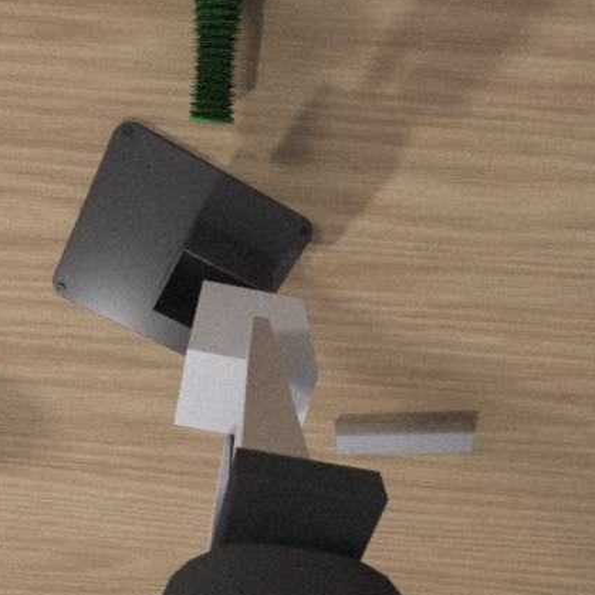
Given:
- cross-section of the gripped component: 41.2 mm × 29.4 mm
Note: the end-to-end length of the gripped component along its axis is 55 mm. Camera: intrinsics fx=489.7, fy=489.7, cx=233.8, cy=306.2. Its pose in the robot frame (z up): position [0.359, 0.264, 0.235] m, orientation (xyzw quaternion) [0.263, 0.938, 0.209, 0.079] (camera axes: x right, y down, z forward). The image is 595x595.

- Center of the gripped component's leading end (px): (246, 321)
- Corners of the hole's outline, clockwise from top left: (183, 250), (273, 298), (238, 352), (152, 309)
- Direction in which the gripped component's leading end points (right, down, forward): [0.03, -0.43, 0.90]
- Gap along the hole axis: 2.9 mm
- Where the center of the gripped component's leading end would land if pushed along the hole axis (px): (246, 317)
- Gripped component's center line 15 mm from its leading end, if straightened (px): (245, 338)

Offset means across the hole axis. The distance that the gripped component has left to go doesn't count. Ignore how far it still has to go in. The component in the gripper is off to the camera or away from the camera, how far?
Away from the camera, 4.9 mm.

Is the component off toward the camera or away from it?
away

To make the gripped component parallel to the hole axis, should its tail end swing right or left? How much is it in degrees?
0.3 degrees left

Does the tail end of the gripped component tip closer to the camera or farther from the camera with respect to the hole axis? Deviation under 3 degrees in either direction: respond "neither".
neither

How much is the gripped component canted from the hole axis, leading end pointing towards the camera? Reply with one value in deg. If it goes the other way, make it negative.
-0.2

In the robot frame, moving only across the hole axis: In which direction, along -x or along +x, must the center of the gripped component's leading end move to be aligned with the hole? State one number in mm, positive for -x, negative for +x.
-8.8

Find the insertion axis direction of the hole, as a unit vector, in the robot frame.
[0.00, 0.00, -1.00]

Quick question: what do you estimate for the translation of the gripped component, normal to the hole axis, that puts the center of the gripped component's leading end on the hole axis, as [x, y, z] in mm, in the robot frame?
[8.8, -12.9, 0.0]

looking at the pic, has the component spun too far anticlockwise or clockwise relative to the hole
anticlockwise

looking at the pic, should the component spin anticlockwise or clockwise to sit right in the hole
clockwise

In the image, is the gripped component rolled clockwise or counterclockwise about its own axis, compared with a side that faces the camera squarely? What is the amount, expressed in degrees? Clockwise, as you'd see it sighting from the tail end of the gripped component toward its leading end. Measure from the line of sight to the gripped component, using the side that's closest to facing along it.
10.3 degrees clockwise
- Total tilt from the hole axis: 0.3 degrees
